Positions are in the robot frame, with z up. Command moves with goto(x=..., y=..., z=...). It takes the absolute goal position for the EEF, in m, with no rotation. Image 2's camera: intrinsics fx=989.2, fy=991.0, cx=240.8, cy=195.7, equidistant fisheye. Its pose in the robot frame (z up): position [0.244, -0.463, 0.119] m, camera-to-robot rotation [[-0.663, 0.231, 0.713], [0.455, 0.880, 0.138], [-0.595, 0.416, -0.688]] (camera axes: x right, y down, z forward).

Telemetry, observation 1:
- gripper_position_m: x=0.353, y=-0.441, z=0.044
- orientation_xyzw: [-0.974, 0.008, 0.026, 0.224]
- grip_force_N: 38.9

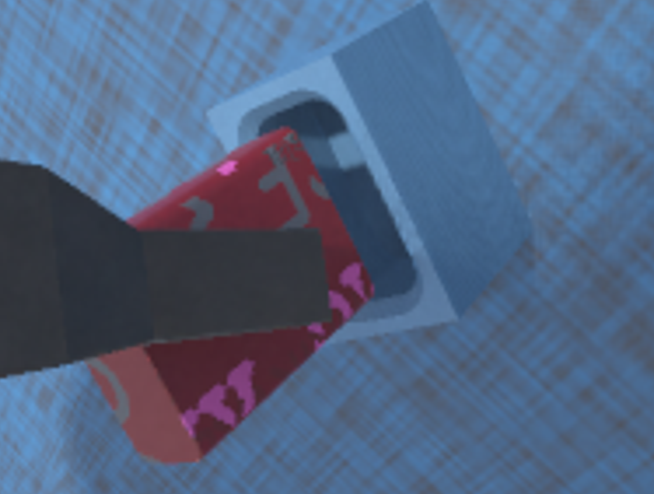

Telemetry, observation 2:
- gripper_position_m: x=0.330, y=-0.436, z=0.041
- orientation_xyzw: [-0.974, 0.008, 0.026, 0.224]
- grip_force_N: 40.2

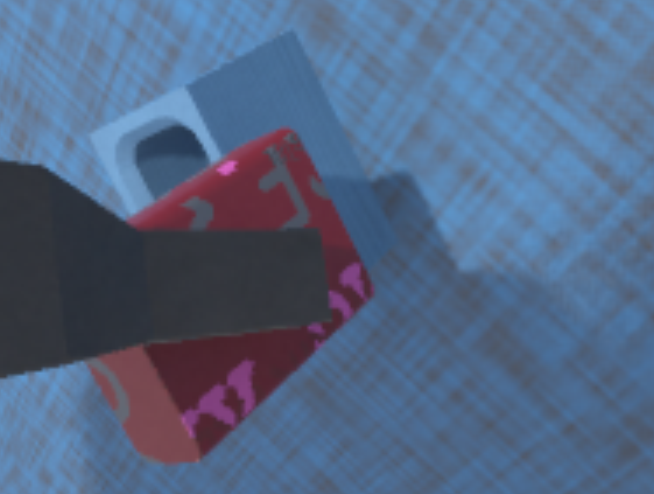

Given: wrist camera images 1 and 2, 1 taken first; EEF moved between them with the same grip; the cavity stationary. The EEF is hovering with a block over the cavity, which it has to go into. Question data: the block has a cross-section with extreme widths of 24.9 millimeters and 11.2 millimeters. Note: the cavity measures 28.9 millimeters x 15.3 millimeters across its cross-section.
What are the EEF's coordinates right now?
x=0.330, y=-0.436, z=0.041
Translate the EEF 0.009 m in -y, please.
goto(x=0.330, y=-0.445, z=0.041)
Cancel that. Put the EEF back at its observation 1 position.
goto(x=0.353, y=-0.441, z=0.044)
